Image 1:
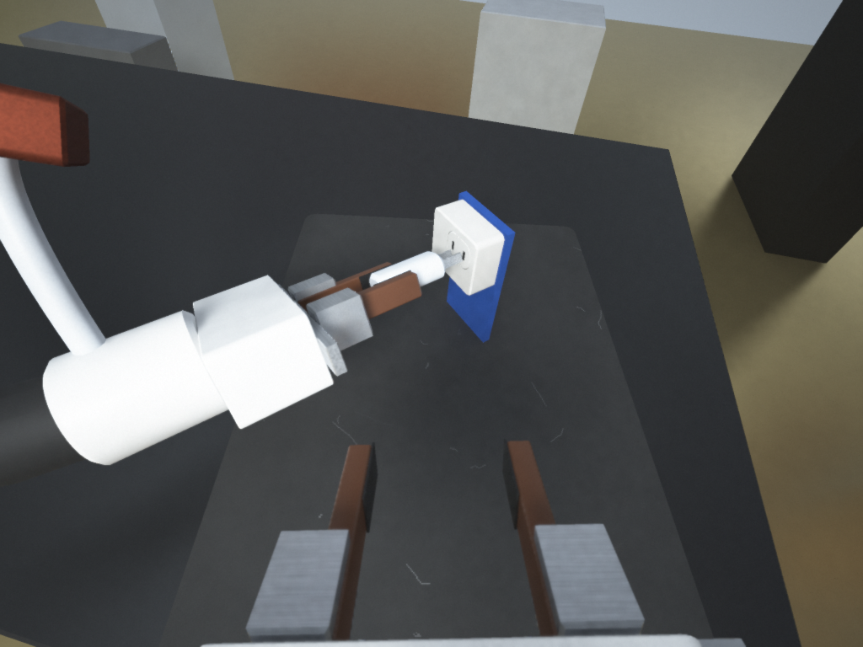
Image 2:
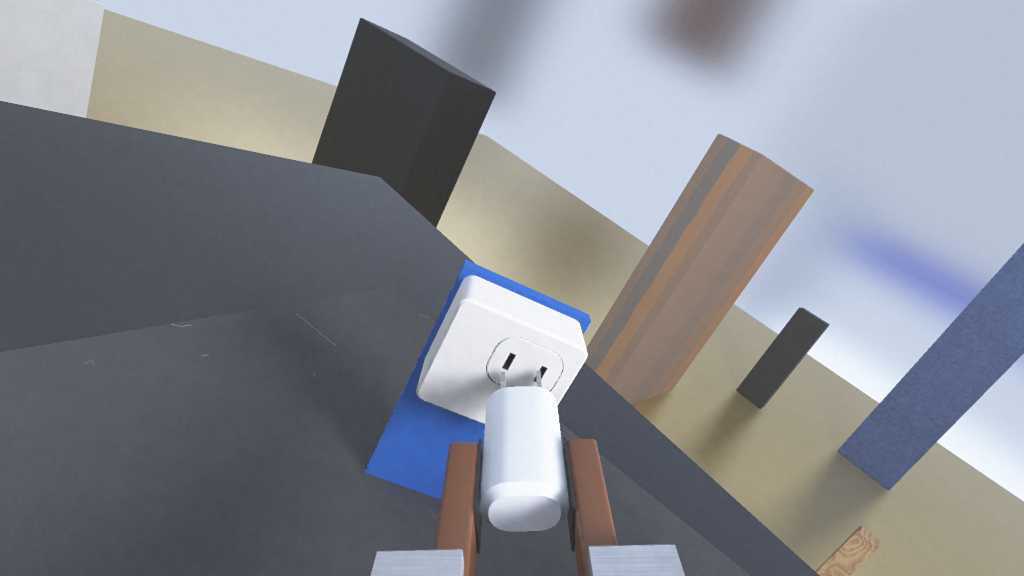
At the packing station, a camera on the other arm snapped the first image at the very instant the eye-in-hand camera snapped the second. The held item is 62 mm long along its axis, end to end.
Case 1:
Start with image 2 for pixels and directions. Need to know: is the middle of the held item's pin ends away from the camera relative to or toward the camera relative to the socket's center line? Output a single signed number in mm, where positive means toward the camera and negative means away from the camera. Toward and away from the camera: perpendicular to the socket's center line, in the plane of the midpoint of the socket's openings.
-3.2

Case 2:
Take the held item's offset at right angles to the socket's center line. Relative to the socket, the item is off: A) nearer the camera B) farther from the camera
B

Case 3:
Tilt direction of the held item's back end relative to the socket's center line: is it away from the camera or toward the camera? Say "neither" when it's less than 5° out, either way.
neither

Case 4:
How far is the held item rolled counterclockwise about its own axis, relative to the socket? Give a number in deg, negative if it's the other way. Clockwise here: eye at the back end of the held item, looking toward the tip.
27.6

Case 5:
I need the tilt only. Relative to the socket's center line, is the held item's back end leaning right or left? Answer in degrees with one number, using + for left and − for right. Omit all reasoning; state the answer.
0.3

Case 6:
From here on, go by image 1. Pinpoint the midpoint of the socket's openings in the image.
(458, 250)

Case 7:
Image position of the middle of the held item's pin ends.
(456, 255)

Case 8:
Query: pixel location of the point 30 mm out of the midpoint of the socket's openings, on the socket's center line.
(420, 264)

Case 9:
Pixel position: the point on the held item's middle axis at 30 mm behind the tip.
(419, 270)

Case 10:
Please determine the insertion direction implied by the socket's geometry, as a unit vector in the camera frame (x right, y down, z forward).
[0.84, -0.38, 0.39]

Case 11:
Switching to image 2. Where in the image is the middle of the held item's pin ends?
(520, 377)

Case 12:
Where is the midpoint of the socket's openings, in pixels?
(524, 368)

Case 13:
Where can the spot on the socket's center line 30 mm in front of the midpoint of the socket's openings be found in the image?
(527, 419)

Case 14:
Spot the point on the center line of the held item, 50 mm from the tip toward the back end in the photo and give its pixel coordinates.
(523, 480)

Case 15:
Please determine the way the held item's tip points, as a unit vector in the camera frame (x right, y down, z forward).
[0.00, -0.42, 0.91]

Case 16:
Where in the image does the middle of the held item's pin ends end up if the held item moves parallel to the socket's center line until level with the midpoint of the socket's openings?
(520, 375)

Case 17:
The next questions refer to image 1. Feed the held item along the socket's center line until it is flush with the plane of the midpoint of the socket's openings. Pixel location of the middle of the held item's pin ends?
(457, 254)

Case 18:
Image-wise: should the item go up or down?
Up

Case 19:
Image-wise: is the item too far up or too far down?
Too far down
